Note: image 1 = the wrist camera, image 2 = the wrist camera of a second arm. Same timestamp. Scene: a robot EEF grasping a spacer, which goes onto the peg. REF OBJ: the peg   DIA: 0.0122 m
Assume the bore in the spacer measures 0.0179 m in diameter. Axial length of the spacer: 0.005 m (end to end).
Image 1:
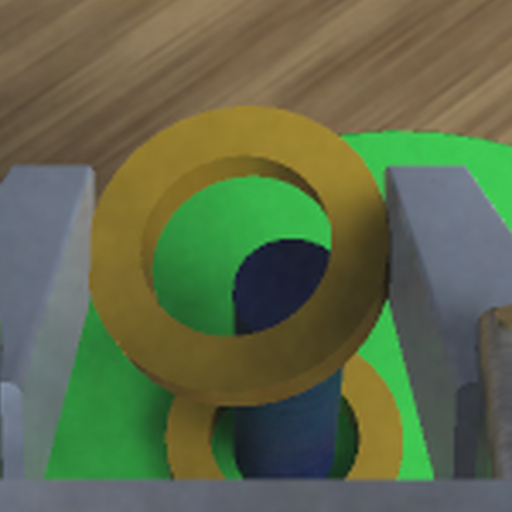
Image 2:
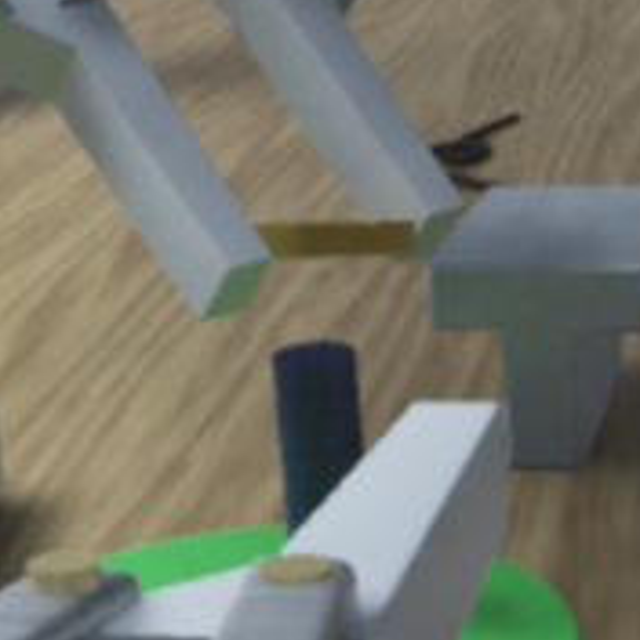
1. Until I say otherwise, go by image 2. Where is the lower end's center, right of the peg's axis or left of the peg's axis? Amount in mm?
1.4 mm right

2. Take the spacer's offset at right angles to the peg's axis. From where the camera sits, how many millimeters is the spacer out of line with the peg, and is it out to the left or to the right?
1.4 mm, to the right

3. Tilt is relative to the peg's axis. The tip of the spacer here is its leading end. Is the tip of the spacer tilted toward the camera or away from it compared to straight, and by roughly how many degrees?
Toward the camera, 13°

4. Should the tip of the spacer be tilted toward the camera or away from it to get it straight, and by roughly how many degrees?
Away from the camera, 13°

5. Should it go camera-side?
Yes.

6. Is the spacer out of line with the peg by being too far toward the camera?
No
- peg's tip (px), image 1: [292, 289]
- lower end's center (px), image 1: [244, 262]
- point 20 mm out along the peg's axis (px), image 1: [298, 183]
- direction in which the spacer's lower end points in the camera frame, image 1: [0.18, 0.41, 0.89]
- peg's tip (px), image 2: [313, 353]
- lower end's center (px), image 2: [315, 255]
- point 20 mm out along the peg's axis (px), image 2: [303, 215]
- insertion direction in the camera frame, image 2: [0.00, 0.94, 0.33]
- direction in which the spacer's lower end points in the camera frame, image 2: [0.00, 0.99, 0.10]
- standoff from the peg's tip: 12.5 mm
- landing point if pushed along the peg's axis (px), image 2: [322, 339]
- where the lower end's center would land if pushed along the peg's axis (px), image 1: [244, 325]

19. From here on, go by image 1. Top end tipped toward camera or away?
toward

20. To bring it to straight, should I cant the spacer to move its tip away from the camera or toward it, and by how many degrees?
Tip toward the camera, 9°
